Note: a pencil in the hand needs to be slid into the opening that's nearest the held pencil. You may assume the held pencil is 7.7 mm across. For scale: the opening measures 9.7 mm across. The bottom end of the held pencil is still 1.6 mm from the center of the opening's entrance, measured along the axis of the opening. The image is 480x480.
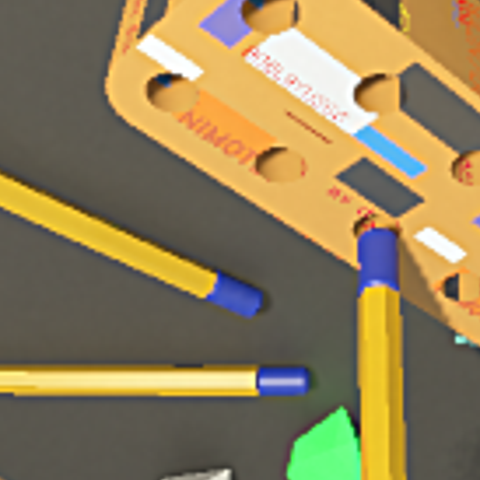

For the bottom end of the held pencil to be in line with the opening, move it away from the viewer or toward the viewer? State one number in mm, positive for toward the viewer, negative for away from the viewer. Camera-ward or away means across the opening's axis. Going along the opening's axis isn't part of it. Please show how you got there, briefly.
Leading end at (378, 236), opening at (377, 230)
Gap along the axis ≈ 1.6 mm
Pushed straight in, it lands at (378, 230)
Its miss has a component of 0.1 px toward the viewer
Scale that way ≈ 3.33 px/mm
Offset = 0.1 / 3.33 = 0.0 mm
Final answer: 0.0

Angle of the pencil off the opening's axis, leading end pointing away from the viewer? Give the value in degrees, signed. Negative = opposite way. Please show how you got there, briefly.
If it were straight, the pencil would be seen about 50° from end-on
It's seen about 53° from end-on
Its back end leans 53 - 50 = 3° away from the viewer, so its leading end points toward the viewer
Final answer: -3

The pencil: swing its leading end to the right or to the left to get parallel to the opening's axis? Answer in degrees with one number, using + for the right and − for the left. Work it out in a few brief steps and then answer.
Leading end at (378, 236)
30 mm back along its center line: (380, 371)
If it were straight, that would be at (377, 366)
The difference has a component of 3.9 px to the right
At about 5.64 px/mm, that's 3.9 / 5.64 = 0.7 mm
Its back end leans asin(0.7 / 30) = 1° that way, so its leading end points to the left
Final answer: 1
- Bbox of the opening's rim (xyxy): [352, 214, 402, 246]
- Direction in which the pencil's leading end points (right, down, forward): [-0.02, -0.79, 0.61]
